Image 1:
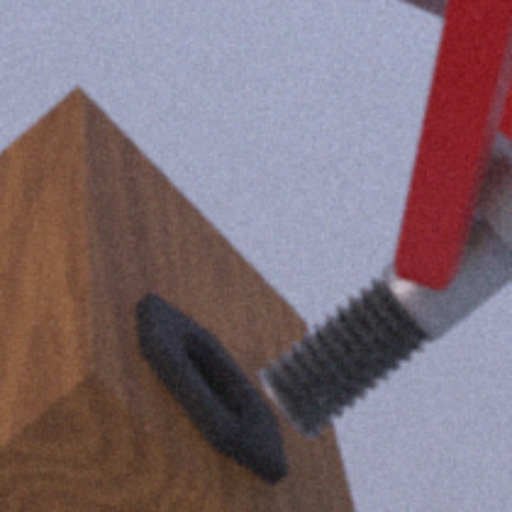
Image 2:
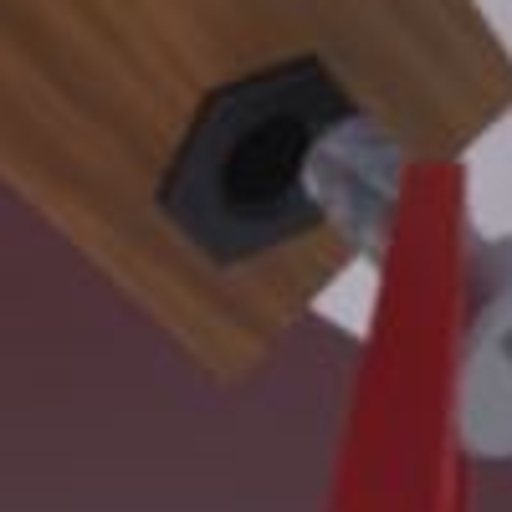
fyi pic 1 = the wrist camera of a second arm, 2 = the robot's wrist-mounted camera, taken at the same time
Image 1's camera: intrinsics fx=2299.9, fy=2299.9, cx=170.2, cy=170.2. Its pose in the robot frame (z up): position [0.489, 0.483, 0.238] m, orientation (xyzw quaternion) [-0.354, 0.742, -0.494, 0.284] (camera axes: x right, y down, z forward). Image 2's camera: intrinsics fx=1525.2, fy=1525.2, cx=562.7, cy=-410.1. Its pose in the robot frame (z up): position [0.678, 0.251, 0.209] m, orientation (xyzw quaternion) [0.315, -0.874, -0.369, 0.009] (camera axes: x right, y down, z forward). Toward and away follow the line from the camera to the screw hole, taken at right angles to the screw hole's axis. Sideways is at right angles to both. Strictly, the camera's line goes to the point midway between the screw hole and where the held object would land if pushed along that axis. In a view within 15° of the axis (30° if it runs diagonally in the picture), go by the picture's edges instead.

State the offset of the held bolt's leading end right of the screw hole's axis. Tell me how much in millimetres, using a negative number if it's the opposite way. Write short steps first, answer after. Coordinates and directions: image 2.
Leading end at (343, 158), screw hole at (273, 168)
Gap along the axis ≈ 2.9 mm
Pushed straight in, it lands at (327, 140)
Its miss has a component of 59.1 px right
Scale that way ≈ 12.09 px/mm
Offset = 59.1 / 12.09 = 4.9 mm
Answer: 4.9

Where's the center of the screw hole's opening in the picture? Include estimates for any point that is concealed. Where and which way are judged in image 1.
(221, 379)

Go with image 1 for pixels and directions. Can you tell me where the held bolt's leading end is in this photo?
(284, 406)

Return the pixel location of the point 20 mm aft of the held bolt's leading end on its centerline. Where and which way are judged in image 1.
(463, 262)

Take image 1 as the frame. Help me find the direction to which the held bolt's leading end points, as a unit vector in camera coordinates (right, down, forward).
[-0.76, 0.63, 0.14]

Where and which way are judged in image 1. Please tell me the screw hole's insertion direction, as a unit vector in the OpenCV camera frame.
[-0.75, 0.63, 0.20]

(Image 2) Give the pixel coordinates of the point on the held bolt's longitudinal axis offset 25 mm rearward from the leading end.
(501, 330)

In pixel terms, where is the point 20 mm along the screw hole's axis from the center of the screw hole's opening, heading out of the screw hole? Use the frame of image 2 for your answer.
(388, 315)

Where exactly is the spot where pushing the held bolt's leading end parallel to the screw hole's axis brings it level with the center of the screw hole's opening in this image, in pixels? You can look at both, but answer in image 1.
(259, 426)
